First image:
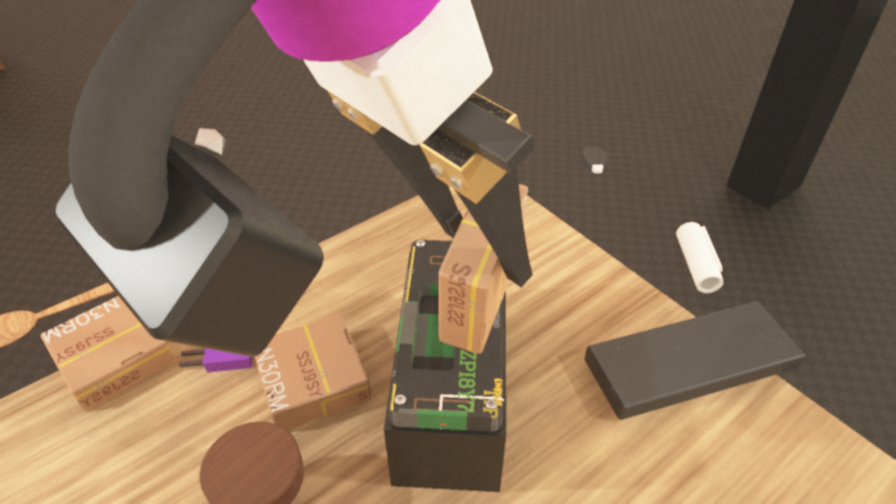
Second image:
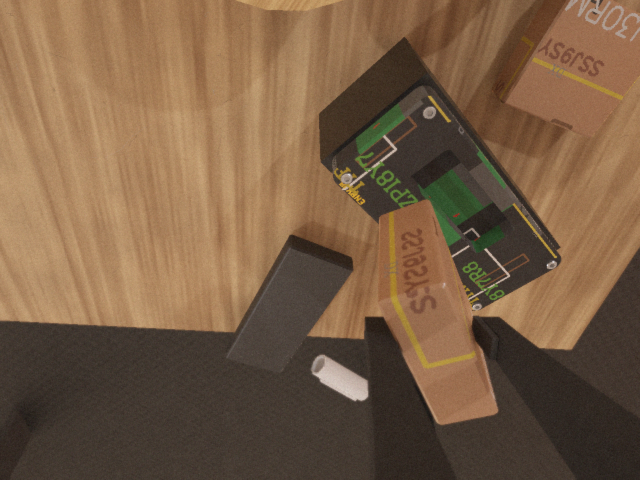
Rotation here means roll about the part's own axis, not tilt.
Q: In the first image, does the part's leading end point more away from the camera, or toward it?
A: away
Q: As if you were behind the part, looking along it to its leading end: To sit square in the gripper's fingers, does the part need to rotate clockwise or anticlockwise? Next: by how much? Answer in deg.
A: clockwise, 26 degrees
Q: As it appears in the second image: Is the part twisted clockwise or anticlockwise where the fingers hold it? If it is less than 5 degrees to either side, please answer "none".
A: anticlockwise
